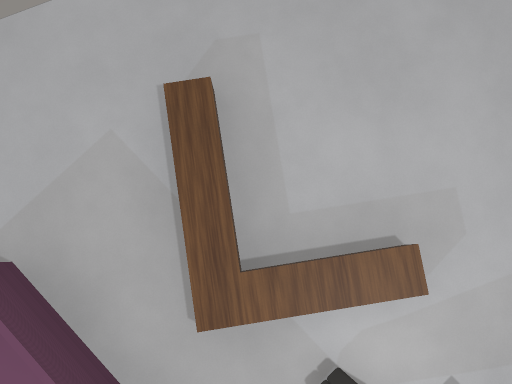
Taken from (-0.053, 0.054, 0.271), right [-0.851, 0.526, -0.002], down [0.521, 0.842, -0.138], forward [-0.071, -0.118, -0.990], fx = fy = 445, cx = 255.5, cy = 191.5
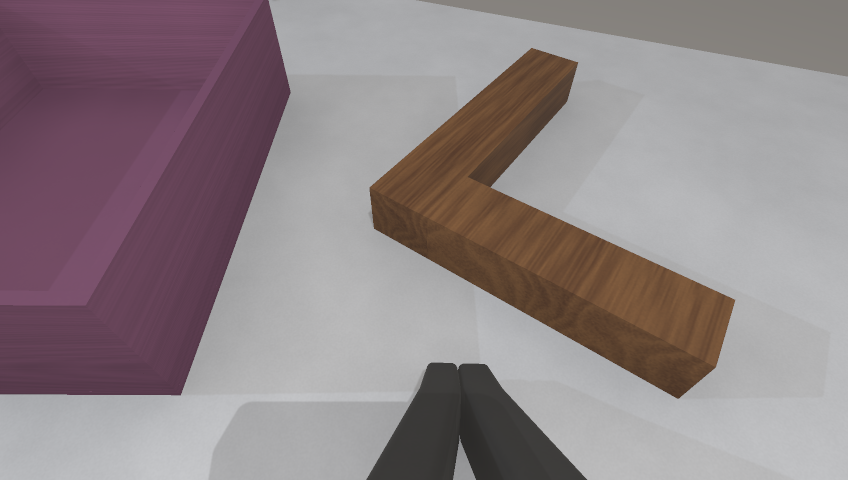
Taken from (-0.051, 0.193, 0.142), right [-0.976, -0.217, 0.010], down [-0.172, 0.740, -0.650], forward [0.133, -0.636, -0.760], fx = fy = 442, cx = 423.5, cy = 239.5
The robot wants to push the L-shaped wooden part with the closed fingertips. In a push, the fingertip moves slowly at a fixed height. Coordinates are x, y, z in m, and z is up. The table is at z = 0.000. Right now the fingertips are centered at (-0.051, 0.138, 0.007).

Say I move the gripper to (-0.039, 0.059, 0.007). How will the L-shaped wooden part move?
It slides, and turns clockwise by about 10° (seen from above).
